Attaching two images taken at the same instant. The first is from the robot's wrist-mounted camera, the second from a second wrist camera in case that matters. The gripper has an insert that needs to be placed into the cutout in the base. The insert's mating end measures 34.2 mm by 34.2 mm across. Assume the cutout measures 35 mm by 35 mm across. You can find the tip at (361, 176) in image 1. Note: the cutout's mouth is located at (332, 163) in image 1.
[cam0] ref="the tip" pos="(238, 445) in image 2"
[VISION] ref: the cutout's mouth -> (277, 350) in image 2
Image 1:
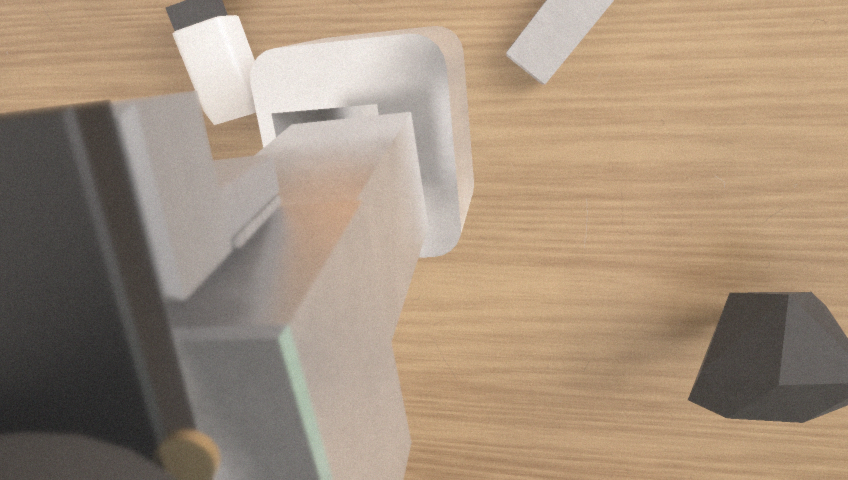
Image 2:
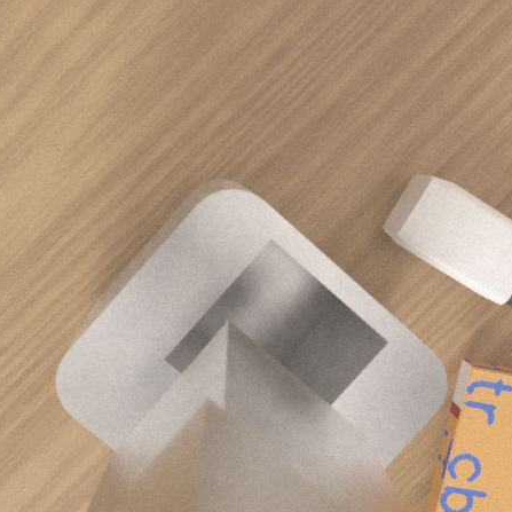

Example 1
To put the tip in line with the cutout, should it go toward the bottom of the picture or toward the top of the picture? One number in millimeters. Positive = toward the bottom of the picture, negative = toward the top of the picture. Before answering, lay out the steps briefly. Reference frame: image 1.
Tip at (361, 176), cutout at (332, 163)
Gap along the axis ≈ 21.1 mm
Pushed straight in, it lands at (378, 158)
Its miss has a component of 6.5 px toward the top of the picture
Scale that way ≈ 3.04 px/mm
Offset = 6.5 / 3.04 = 2.1 mm
=> 2.1

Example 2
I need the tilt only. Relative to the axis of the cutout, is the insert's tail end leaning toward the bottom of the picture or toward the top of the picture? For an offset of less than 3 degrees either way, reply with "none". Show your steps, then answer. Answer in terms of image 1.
Tip at (361, 176)
50 mm back along its center line: (306, 260)
If it were straight, that would be at (301, 241)
The difference has a component of 18.9 px toward the bottom of the picture
At about 4.35 px/mm, that's 18.9 / 4.35 = 4.3 mm
Its tail end leans asin(4.3 / 50) = 5° that way, so its tip points toward the top of the picture
=> Down

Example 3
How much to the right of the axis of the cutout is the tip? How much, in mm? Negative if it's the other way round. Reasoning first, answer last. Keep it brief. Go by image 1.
Tip at (361, 176), cutout at (332, 163)
Gap along the axis ≈ 21.1 mm
Pushed straight in, it lands at (378, 158)
Its miss has a component of 46.7 px to the right
Scale that way ≈ 3.02 px/mm
Offset = 46.7 / 3.02 = 15.5 mm
=> 15.5

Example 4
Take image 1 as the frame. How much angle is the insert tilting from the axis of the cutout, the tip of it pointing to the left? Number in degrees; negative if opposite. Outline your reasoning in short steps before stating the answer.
Tip at (361, 176)
50 mm back along its center line: (306, 260)
If it were straight, that would be at (301, 241)
The difference has a component of 3.6 px to the right
At about 4.52 px/mm, that's 3.6 / 4.52 = 0.8 mm
Its tail end leans asin(0.8 / 50) = 1° that way, so its tip points to the left
=> 1
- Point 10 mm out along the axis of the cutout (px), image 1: (322, 171)
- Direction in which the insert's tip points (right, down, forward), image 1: [0.15, -0.45, 0.88]
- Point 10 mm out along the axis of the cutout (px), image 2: (283, 365)
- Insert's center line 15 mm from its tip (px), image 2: (239, 479)
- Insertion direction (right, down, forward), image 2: [-0.07, -0.13, 0.99]
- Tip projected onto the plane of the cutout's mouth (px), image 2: (231, 404)
